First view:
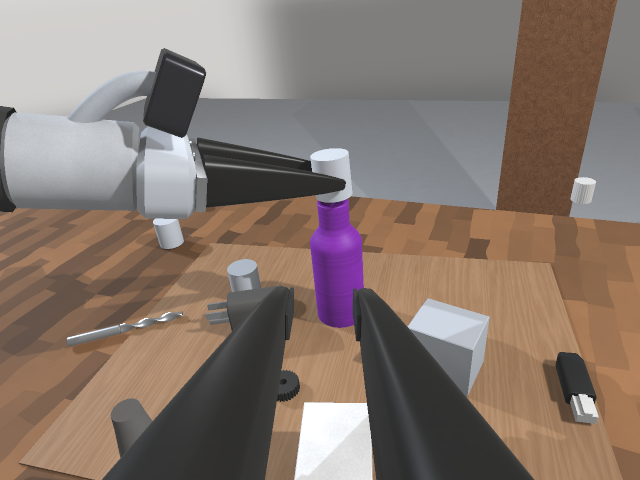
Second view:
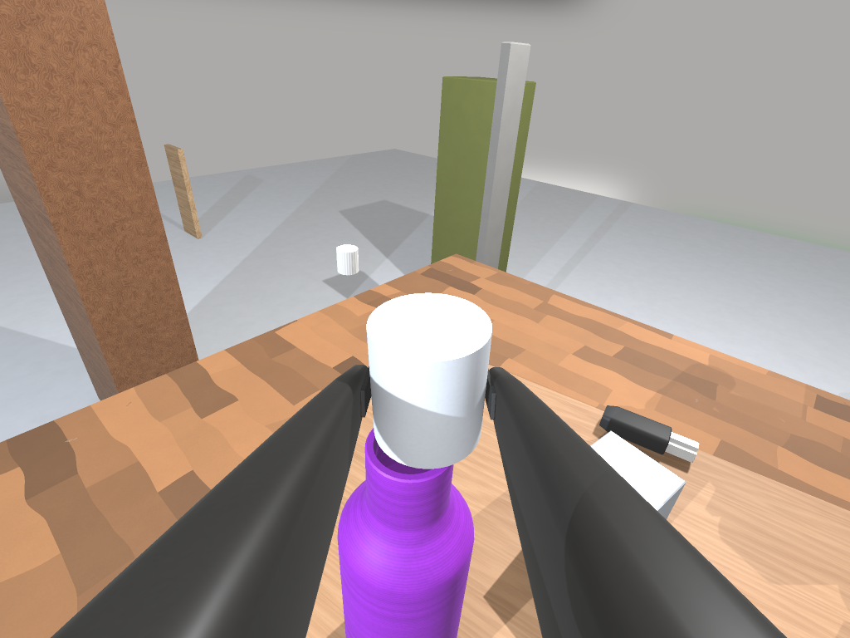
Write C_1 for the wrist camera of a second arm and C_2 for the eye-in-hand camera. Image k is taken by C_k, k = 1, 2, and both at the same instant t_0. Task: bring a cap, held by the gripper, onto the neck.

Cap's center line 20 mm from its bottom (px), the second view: (428, 364)
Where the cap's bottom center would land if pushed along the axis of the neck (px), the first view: (334, 203)
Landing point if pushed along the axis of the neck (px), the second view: (426, 444)
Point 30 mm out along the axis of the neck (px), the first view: (329, 163)
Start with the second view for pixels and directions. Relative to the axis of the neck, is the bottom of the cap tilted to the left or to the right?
Right
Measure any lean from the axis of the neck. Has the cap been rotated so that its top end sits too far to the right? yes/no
no
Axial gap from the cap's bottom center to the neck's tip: 6.7 mm
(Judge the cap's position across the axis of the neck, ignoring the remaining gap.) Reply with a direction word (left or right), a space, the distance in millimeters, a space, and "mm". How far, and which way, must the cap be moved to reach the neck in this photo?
left 4.2 mm
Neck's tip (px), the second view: (410, 444)
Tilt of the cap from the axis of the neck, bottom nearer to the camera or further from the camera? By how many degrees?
1.6° further
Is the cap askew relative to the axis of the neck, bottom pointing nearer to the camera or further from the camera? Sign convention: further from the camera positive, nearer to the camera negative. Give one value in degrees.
1.6
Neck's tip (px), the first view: (332, 201)
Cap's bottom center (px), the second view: (427, 425)
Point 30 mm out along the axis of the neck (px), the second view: (414, 351)
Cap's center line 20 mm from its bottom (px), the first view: (331, 169)
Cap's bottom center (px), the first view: (334, 195)
